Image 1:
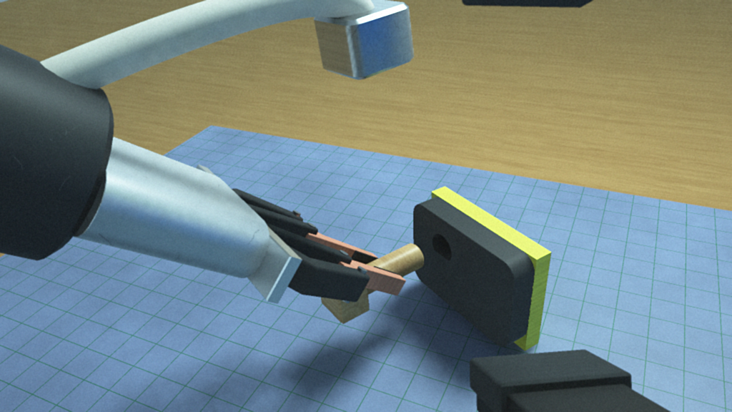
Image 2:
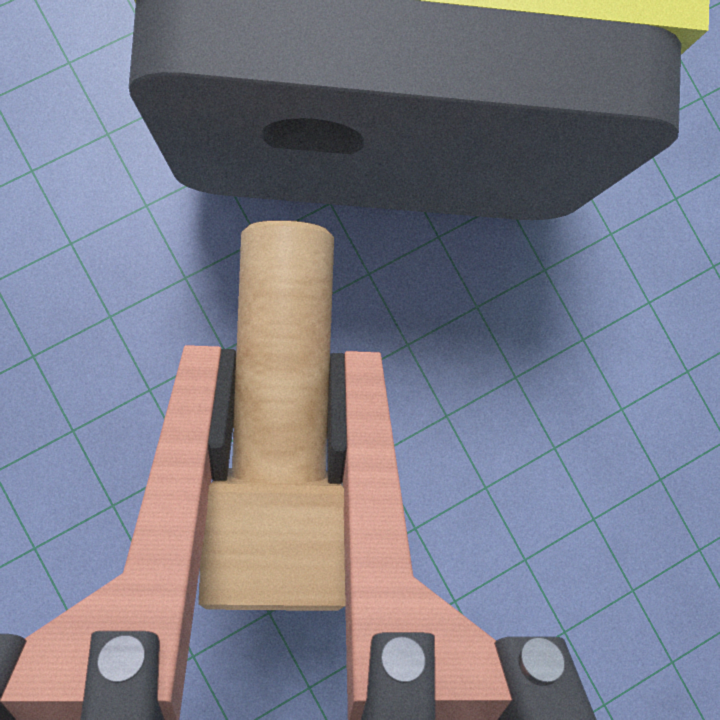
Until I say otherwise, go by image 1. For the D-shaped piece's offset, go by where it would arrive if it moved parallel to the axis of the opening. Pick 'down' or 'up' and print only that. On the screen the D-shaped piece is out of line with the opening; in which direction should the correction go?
down

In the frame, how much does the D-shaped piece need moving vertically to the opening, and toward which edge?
2.1 mm, toward the bottom edge

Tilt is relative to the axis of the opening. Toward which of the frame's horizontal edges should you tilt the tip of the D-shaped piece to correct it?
Toward the bottom edge

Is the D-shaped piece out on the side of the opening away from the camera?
Yes
